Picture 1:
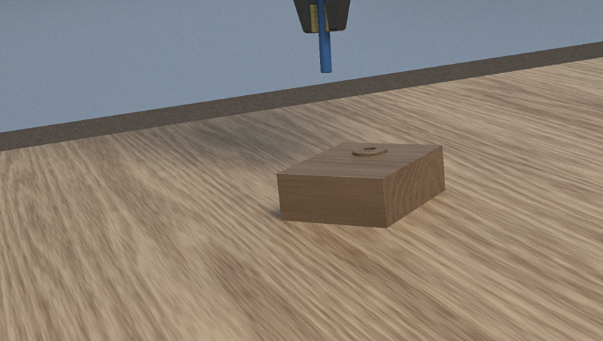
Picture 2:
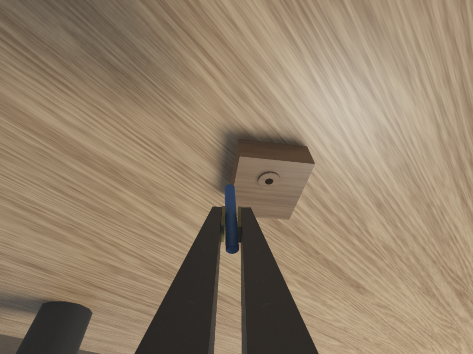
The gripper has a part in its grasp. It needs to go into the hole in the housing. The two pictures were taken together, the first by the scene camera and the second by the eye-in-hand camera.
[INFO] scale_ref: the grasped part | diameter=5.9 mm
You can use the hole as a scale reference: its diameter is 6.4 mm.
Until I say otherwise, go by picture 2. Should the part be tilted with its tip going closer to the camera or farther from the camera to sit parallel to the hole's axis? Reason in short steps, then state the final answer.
Tip at [229, 187]
30 mm back along its center line: [231, 227]
If it were straight, that would be at [230, 230]
The difference has a component of 2.6 px closer to the camera
At about 1.27 px/mm, that's 2.6 / 1.27 = 2.0 mm
Its rear end leans asin(2.0 / 30) = 4° that way, so its tip points farther from the camera
Answer: closer

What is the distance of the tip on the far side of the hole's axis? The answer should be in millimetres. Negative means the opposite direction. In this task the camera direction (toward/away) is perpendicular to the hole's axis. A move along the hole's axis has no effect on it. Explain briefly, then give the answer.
Picture 2: tip at [229, 187], hole at [269, 181]
Picture 1: tip at [326, 72], hole at [369, 148]
Let g be the gap along the axis, d the offset away from picture 2's camera, and s the offset to the right in picture 2
s ≈ -26.3 mm
In picture 2 it looks -0.9 mm out along the axis: 0.69 g + 0.72 d + 0.07 s = -0.9
In picture 1 it looks 41.2 mm out along the axis: 0.98 g - 0.21 d - 0.05 s = 41.2
Solving: g = 34.0 mm, d = -31.3 mm
Answer: -31.3

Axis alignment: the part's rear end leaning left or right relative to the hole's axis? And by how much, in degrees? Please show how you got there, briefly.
Tip at [229, 187]
30 mm back along its center line: [231, 227]
If it were straight, that would be at [230, 230]
The difference has a component of 1.5 px right
At about 2.05 px/mm, that's 1.5 / 2.05 = 0.7 mm
Its rear end leans asin(0.7 / 30) = 1° that way, so its tip points left
Answer: right, 1°
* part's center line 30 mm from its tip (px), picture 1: [323, 14]
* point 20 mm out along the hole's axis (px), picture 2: [272, 200]
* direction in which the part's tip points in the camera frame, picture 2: [-0.04, -0.60, 0.80]
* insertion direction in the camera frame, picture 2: [-0.02, -0.66, 0.76]
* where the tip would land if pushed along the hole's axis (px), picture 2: [229, 153]
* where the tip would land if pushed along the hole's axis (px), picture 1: [332, 136]
